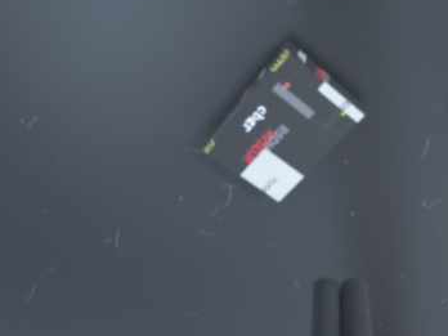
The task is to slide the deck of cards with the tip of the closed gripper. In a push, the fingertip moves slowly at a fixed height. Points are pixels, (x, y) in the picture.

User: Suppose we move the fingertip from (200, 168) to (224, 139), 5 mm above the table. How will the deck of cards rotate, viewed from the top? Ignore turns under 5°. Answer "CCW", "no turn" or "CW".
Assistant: CW
